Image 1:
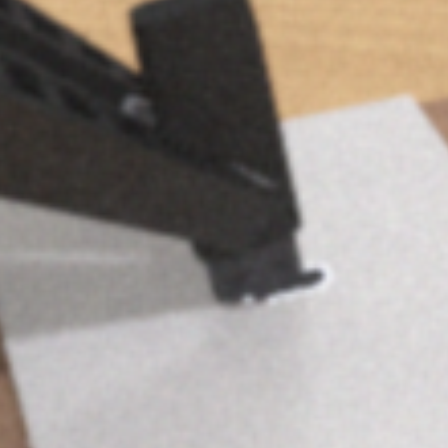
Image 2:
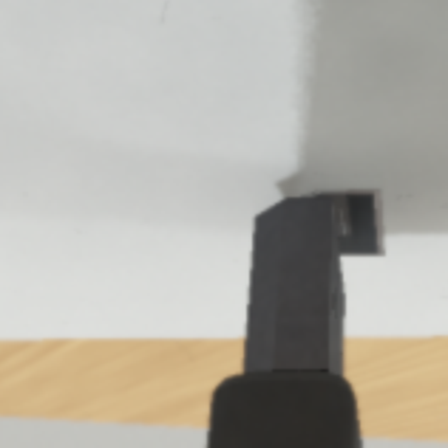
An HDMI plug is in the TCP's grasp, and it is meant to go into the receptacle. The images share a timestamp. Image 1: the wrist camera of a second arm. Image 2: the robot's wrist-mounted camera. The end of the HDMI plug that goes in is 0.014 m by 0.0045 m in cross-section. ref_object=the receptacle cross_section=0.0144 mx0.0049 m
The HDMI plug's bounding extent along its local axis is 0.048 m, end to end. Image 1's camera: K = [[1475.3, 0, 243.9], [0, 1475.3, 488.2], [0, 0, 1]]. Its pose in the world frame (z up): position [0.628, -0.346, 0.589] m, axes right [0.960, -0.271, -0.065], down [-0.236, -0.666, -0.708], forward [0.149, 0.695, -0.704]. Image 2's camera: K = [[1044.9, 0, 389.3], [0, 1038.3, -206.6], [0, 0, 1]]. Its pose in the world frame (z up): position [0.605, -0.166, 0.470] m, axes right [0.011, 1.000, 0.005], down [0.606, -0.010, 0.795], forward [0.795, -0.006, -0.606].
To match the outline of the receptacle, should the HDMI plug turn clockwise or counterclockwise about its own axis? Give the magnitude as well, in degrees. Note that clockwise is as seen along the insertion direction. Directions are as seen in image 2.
clockwise, 0.5°

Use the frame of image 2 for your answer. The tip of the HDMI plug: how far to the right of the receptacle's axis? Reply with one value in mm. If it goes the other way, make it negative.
-2.2

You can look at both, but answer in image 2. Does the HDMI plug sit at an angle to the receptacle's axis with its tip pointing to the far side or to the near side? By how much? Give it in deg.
far side, 8.3°

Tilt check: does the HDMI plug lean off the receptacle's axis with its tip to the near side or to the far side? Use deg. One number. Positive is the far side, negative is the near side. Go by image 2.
8.3

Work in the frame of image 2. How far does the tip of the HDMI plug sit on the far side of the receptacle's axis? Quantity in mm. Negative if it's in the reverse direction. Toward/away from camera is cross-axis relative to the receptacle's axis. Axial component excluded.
-3.9

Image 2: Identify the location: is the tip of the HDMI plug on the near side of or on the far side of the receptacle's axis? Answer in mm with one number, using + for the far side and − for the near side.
-3.9
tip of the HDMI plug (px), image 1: [260, 286]
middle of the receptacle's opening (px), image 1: [282, 285]
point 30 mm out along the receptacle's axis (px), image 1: [272, 111]
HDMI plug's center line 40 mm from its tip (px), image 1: [199, 51]
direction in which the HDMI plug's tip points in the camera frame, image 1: [0.21, 0.67, 0.71]
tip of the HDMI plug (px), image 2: [301, 247]
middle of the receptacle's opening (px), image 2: [338, 225]
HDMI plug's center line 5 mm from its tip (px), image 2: [297, 337]
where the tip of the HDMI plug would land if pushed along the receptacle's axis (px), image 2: [303, 207]
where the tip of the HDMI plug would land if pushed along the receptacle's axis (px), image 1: [261, 298]

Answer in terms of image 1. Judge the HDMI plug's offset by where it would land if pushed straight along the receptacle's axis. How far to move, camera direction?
2.8 mm away from the camera.
